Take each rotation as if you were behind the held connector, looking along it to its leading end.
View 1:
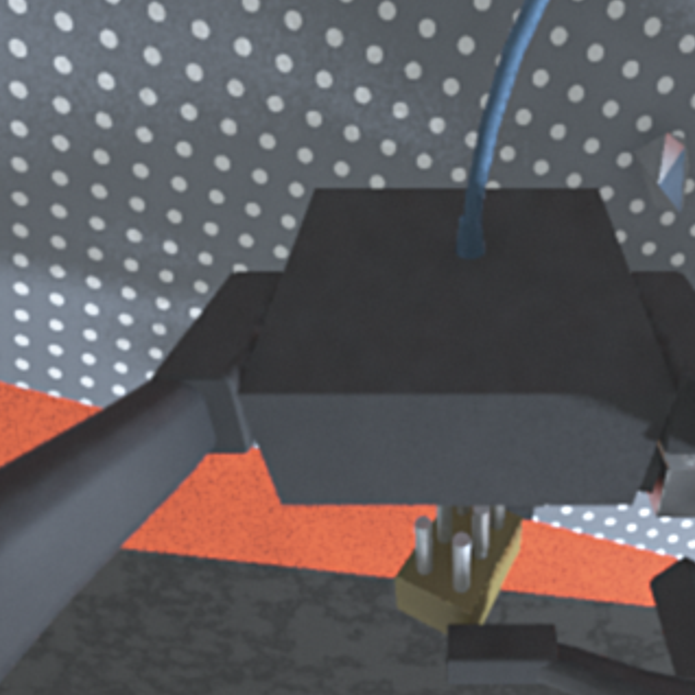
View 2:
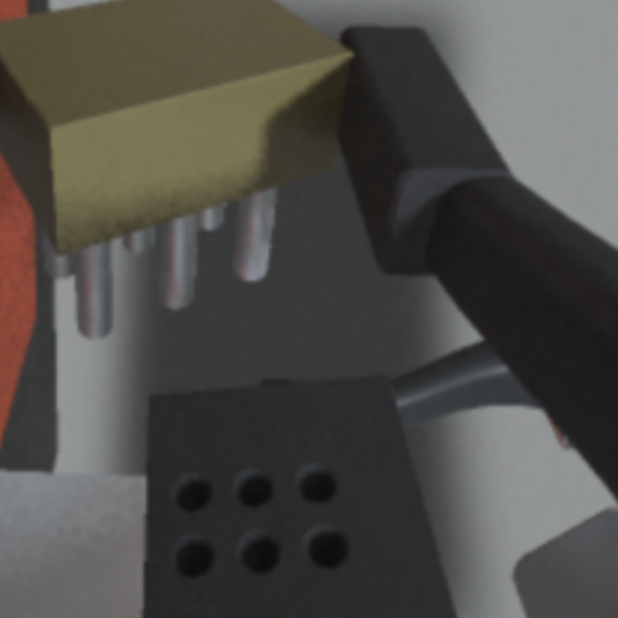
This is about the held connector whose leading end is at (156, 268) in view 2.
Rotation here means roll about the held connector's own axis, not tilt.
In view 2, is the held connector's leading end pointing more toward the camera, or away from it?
Away
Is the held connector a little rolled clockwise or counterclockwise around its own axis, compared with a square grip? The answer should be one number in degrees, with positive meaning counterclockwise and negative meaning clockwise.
28
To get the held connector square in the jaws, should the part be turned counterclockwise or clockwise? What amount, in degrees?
Clockwise, 28 degrees
